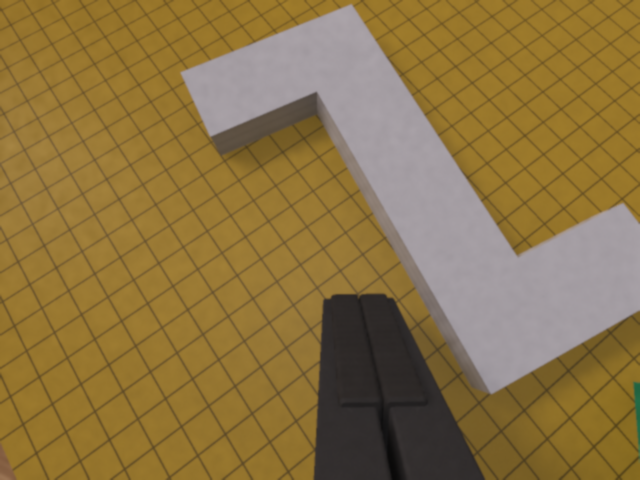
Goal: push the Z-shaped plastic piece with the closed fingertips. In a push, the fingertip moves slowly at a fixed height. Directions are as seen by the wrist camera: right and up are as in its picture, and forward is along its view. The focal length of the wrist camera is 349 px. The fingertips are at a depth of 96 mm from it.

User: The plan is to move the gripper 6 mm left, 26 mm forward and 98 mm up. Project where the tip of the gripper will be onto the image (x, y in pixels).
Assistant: [331, 27]

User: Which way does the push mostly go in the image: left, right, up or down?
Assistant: up

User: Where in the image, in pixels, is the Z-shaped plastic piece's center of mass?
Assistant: [405, 177]

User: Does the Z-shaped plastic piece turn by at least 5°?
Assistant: Yes.
